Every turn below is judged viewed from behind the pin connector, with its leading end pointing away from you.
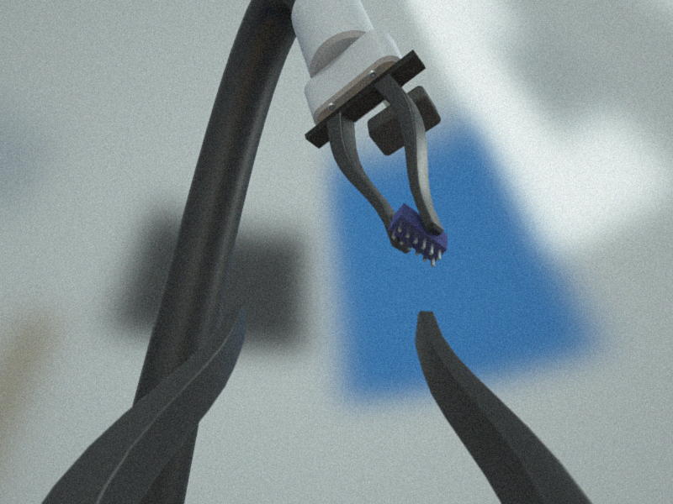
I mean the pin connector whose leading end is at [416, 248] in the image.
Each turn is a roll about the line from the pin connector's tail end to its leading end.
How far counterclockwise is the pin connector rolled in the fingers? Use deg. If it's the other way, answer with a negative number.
-18
